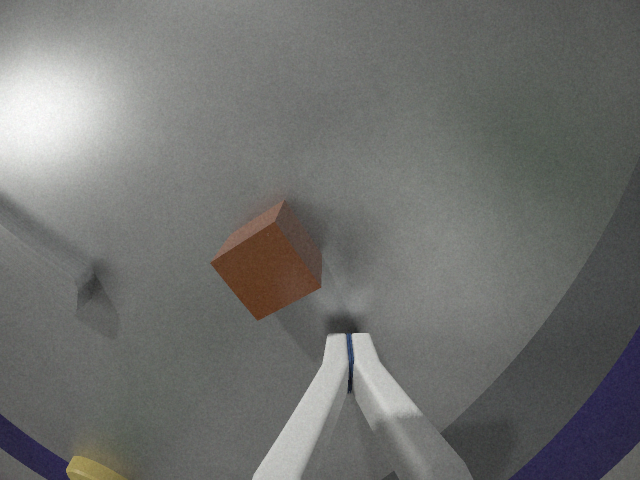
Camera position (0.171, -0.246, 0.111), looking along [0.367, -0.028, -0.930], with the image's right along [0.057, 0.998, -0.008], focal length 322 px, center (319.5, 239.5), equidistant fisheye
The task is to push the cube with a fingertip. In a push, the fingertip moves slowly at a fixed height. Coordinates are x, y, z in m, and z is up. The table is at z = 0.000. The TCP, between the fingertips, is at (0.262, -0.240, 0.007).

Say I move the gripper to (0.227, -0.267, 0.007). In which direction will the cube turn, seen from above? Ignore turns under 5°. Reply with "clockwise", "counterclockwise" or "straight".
clockwise
